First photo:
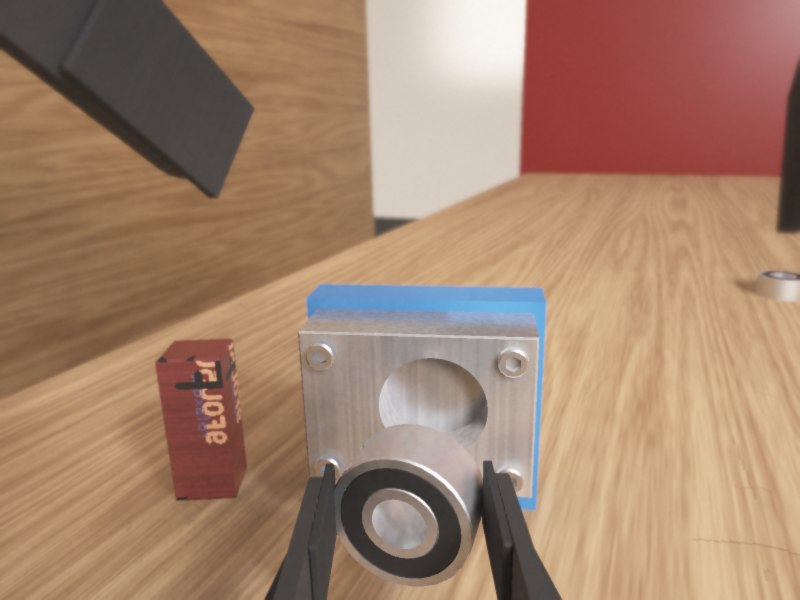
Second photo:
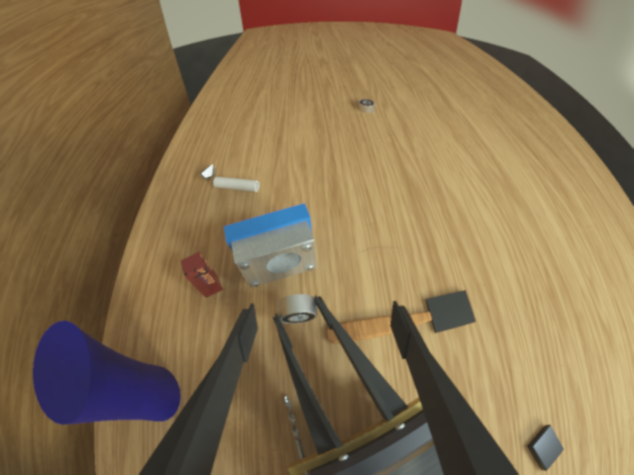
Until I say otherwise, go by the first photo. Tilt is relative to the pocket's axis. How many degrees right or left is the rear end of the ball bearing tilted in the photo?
10° left.
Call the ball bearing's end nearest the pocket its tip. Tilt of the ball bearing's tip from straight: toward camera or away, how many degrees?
Toward, 2°
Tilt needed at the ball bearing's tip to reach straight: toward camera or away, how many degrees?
Away, 2°
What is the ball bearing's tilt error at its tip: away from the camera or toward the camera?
The tip is off by 2° toward the camera.
